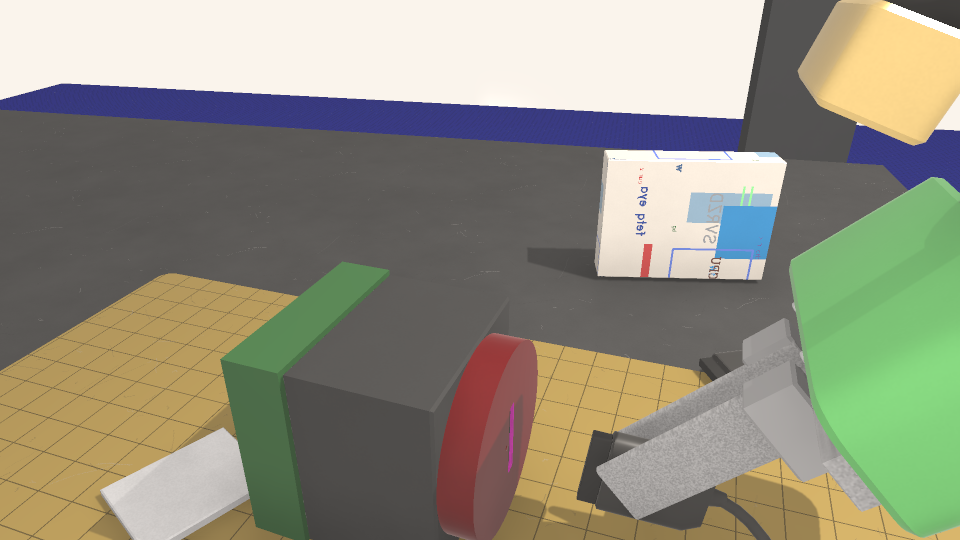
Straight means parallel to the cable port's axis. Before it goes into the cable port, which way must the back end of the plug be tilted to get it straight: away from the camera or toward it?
The back end must be tilted 11° toward the camera.
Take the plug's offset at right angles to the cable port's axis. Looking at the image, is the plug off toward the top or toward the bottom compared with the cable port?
It's off toward the bottom of the image.
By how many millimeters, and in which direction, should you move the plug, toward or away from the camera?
5 mm toward the camera
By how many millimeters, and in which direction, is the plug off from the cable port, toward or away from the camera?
5 mm away from the camera
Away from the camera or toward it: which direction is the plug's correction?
Toward the camera.
